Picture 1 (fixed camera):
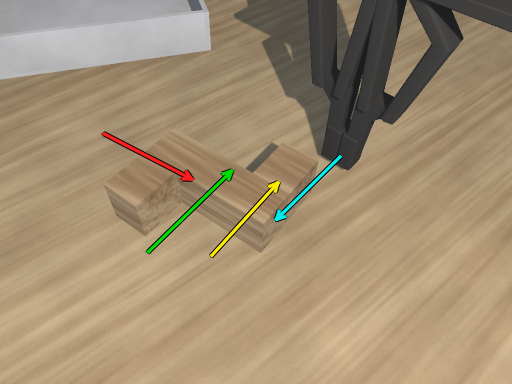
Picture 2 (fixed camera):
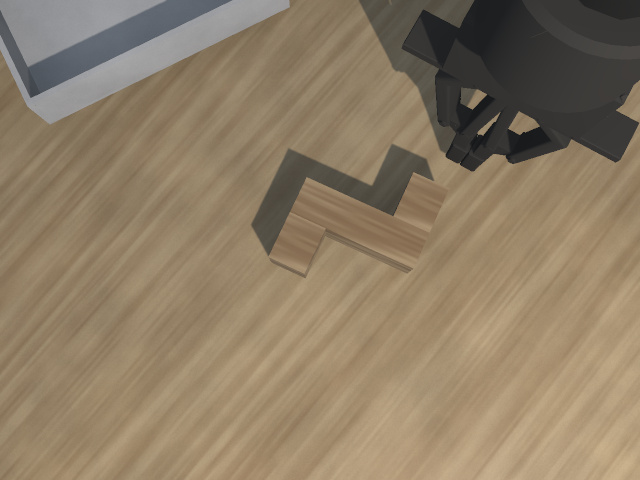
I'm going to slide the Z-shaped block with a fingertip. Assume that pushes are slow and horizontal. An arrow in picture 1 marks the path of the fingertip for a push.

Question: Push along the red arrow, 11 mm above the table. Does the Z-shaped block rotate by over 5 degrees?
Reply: No
